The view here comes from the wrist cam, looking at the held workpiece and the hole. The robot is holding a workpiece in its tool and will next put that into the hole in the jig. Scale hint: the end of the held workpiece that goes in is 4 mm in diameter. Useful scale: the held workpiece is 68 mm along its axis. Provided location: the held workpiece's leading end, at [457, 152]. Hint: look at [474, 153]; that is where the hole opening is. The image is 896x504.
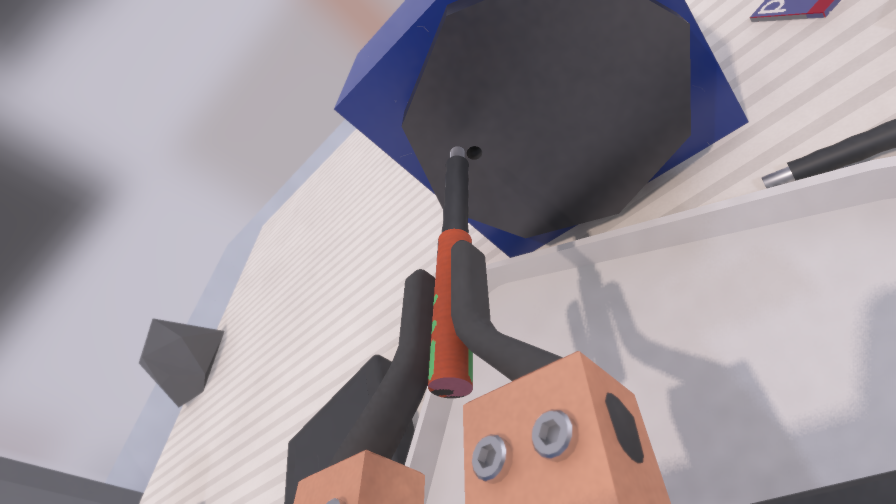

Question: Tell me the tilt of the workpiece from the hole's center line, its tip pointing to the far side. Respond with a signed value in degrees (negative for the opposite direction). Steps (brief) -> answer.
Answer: Tip at [457, 152]
50 mm back along its center line: [453, 301]
If it were straight, that would be at [458, 293]
The difference has a component of 7.4 px to the far side
At about 3.43 px/mm, that's 7.4 / 3.43 = 2.2 mm
Its tail end leans asin(2.2 / 50) = 3° that way, so its tip points to the near side
Answer: -3
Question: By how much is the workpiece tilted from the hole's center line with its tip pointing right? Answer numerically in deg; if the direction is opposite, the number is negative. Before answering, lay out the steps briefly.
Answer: Tip at [457, 152]
50 mm back along its center line: [453, 301]
If it were straight, that would be at [458, 293]
The difference has a component of 5.8 px left
At about 5.27 px/mm, that's 5.8 / 5.27 = 1.1 mm
Its tail end leans asin(1.1 / 50) = 1° that way, so its tip points right
Answer: 1
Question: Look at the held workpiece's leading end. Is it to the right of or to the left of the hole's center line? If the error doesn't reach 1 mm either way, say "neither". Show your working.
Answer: Tip at [457, 152], hole at [474, 153]
Gap along the axis ≈ 8.0 mm
Pushed straight in, it lands at [457, 137]
Its miss has a component of 16.3 px left
Scale that way ≈ 3.51 px/mm
Offset = 16.3 / 3.51 = 4.6 mm
Answer: Left
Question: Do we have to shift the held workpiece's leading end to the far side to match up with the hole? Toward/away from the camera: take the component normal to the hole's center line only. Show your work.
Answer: Tip at [457, 152], hole at [474, 153]
Gap along the axis ≈ 8.0 mm
Pushed straight in, it lands at [457, 137]
Its miss has a component of 16.4 px to the near side
Scale that way ≈ 3.1 px/mm
Offset = 16.4 / 3.1 = 5.3 mm
Answer: Yes
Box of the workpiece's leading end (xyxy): [450, 146, 465, 158]
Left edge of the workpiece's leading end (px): [450, 152]
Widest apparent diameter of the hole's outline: 16 px
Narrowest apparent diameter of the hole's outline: 13 px
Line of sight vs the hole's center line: 31 deg
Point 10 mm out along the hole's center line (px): [475, 172]
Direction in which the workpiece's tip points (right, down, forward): [0.03, -0.72, 0.69]
